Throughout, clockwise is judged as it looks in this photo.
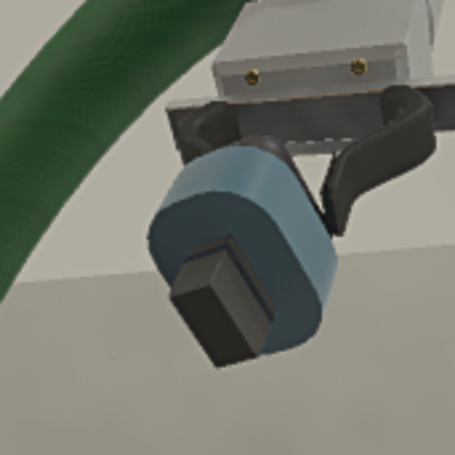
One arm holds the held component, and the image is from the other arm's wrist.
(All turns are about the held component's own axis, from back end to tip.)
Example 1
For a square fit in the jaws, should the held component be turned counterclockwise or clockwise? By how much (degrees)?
Clockwise, 18°
